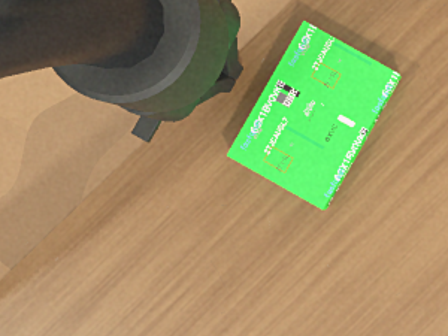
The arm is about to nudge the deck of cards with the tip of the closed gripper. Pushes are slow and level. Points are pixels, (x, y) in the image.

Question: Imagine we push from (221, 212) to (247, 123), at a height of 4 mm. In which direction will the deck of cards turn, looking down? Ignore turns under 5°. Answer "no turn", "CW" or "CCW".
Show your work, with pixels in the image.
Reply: In the image, it goes mostly up.
The center of mass is at (315, 115).
The push's line passes left of the center of mass.
Pushing up, left of the center of mass, turns it clockwise.
Answer: CW
